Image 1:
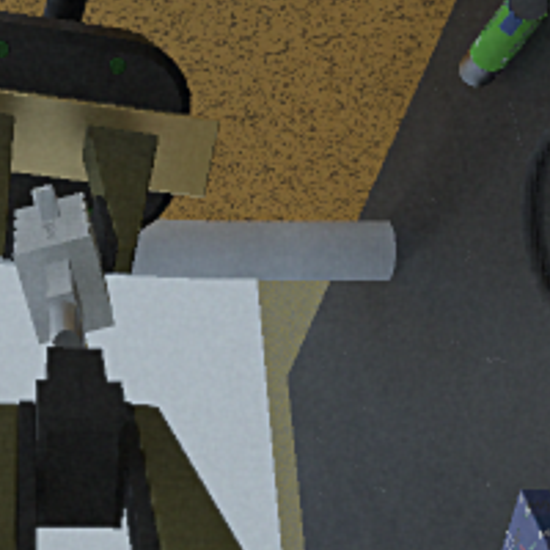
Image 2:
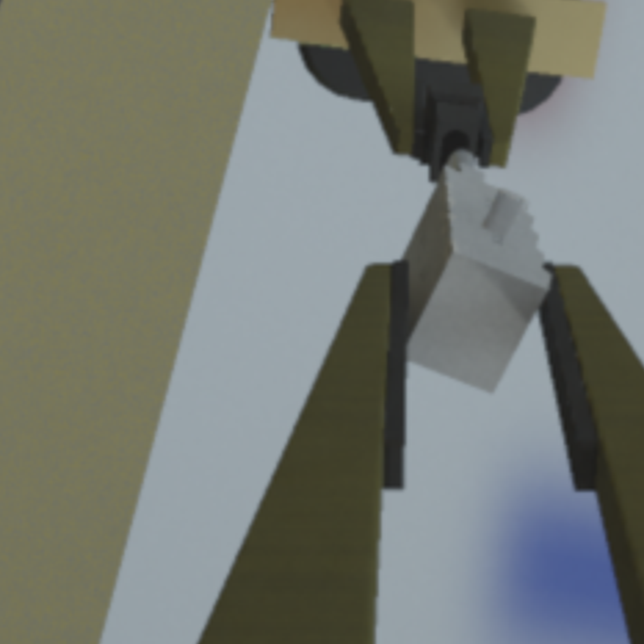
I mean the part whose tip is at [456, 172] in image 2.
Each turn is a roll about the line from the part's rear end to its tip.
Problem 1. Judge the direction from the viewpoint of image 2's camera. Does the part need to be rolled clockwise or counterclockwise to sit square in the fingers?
counterclockwise
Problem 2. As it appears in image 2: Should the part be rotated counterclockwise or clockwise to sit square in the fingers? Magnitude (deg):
counterclockwise, 24°
